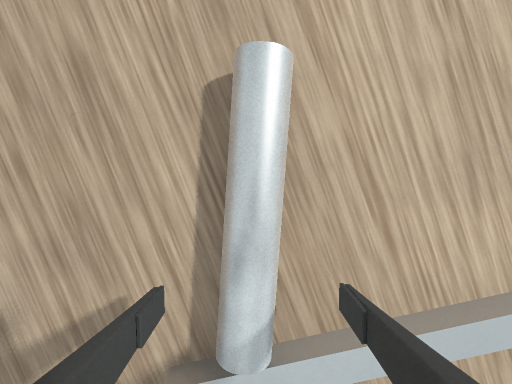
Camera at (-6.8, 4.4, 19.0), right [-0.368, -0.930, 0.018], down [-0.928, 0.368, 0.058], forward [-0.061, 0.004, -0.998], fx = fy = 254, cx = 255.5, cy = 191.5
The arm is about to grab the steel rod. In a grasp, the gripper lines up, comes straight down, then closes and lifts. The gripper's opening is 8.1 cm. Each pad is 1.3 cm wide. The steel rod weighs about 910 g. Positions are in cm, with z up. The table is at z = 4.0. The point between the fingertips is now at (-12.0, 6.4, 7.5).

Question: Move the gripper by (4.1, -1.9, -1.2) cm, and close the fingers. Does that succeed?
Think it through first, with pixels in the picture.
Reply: Open fingertips: (176, 199) and (338, 198)
Their height above the table: 2.3 cm
Way in: clear.
The fingers overlap it by 0.7 cm from their tips.
They meet a corner or a slope.
That's too steep for friction to hold.
Answer: No.
